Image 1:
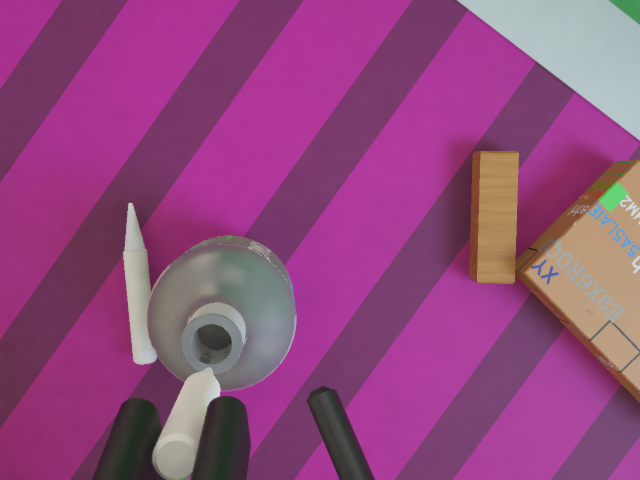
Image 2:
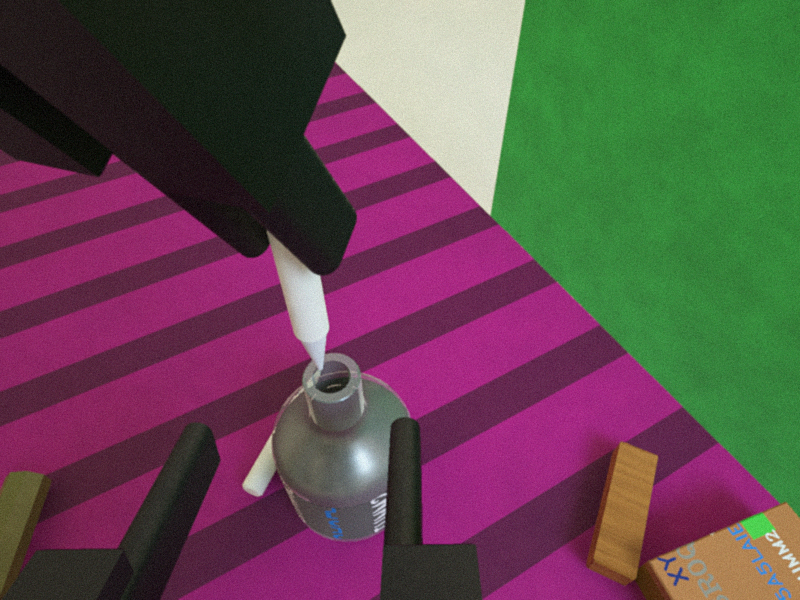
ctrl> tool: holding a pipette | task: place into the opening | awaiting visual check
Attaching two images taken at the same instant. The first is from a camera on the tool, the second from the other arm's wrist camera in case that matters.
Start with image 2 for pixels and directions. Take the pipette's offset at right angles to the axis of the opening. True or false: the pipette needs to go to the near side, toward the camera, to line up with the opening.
False
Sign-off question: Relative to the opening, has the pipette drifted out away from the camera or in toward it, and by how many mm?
In toward the camera, 4 mm
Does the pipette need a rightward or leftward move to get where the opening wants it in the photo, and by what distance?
Rightward, 3 mm
